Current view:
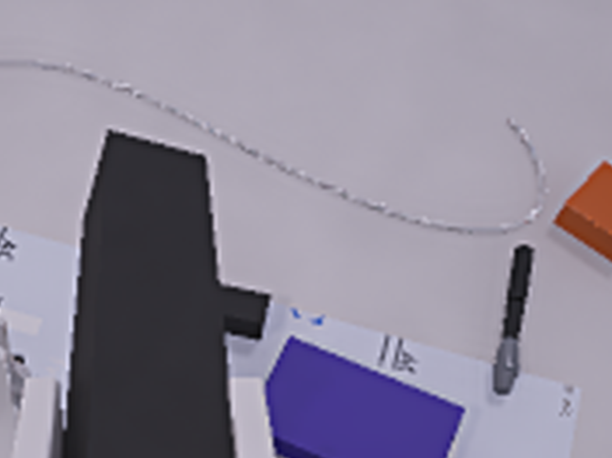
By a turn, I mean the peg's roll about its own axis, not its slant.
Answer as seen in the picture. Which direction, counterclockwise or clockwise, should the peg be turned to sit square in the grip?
counterclockwise

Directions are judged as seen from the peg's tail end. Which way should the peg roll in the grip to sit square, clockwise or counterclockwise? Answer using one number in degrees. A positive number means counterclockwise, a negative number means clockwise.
16

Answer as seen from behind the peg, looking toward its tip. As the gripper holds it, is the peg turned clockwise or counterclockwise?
clockwise

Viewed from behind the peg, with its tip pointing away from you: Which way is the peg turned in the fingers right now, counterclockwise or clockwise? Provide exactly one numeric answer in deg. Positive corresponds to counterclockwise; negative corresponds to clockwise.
-16
